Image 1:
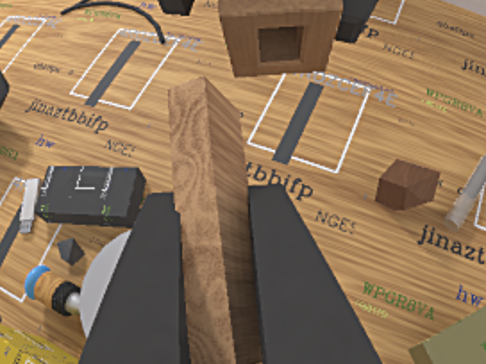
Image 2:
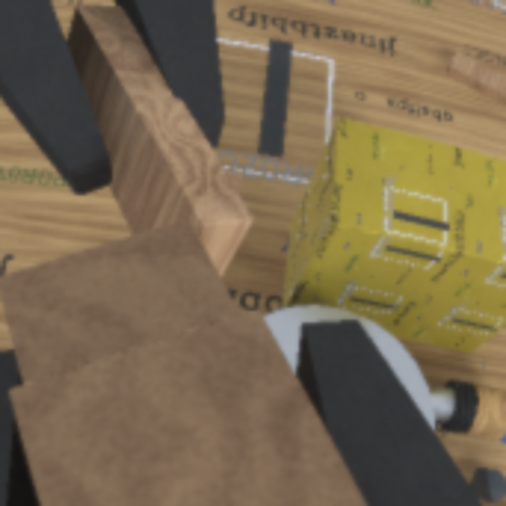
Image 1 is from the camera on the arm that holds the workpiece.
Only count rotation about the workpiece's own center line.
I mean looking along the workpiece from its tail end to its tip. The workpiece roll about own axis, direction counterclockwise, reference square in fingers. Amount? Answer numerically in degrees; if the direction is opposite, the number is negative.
23

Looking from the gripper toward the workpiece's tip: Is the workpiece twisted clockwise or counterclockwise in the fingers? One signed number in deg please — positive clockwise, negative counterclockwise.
-23

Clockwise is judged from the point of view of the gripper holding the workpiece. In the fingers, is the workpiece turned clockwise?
no
